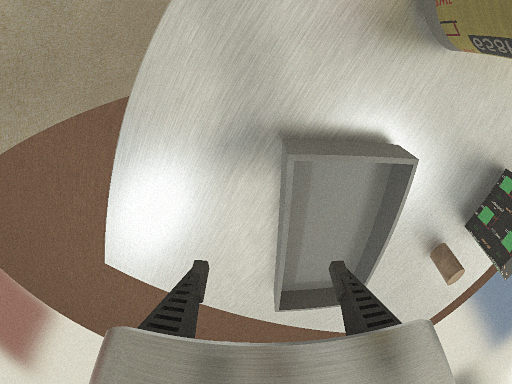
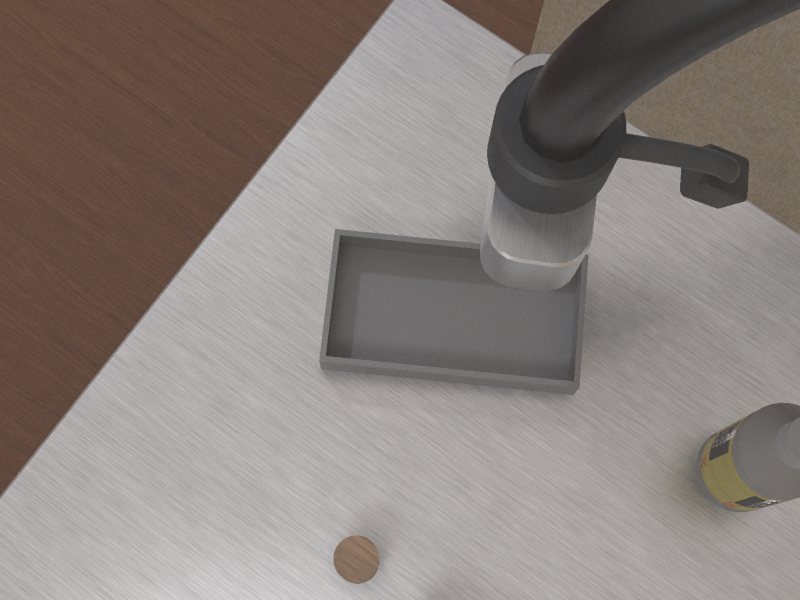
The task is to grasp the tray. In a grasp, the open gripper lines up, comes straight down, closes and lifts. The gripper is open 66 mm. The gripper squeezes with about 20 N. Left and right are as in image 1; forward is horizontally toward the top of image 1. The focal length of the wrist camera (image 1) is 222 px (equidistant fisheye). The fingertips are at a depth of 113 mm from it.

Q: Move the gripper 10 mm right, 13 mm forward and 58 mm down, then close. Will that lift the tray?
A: Yes.
